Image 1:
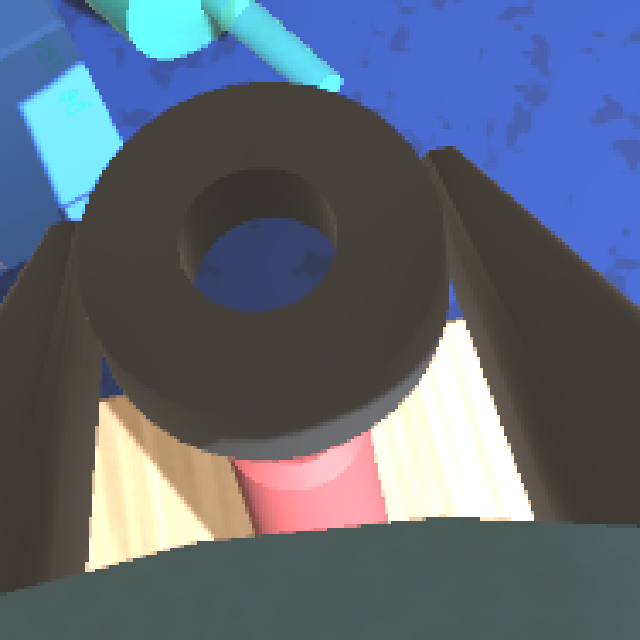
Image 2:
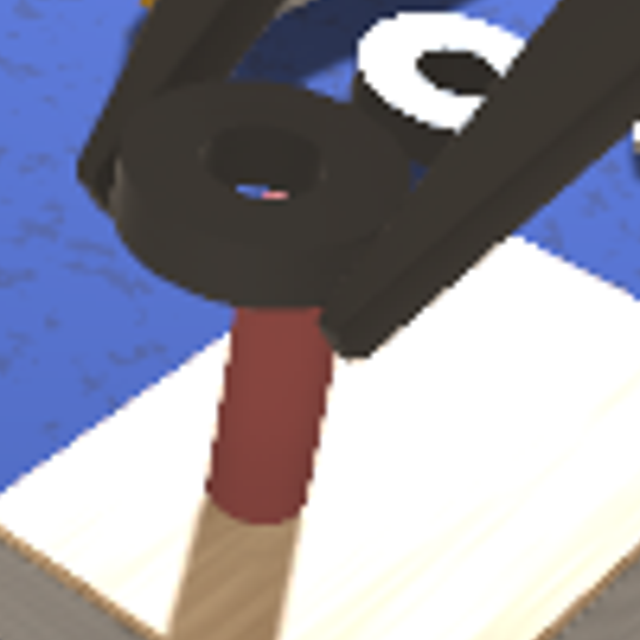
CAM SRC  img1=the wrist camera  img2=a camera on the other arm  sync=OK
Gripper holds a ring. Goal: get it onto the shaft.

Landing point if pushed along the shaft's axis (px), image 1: (274, 302)
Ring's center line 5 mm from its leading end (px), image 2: (261, 179)
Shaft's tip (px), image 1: (291, 409)
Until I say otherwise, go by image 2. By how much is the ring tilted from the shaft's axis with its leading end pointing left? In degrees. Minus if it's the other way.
0
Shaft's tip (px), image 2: (308, 209)
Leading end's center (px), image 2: (254, 223)
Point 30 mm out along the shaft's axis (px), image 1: (233, 189)
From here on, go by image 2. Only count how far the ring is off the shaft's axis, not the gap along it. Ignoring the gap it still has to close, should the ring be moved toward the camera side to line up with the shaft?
No
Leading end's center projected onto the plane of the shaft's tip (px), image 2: (250, 244)
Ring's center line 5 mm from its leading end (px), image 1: (261, 252)
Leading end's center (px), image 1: (270, 286)
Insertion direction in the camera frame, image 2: [-0.03, 0.79, 0.61]
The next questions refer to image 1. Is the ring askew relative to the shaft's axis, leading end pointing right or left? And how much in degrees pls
0 degrees
